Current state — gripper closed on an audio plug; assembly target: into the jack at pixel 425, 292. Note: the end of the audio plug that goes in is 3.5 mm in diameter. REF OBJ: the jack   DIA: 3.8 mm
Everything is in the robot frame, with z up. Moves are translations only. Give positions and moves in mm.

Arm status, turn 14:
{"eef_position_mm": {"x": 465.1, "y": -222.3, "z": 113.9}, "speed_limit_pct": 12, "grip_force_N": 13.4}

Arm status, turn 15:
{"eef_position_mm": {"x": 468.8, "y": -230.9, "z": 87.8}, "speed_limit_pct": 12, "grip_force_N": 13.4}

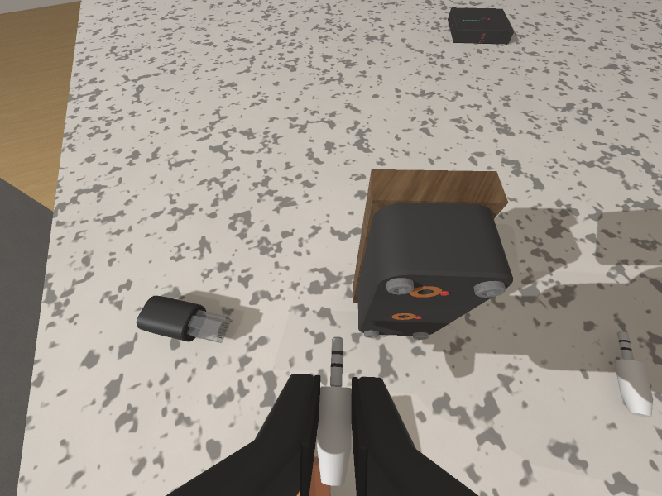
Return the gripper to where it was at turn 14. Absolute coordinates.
{"x": 465.1, "y": -222.3, "z": 113.9}
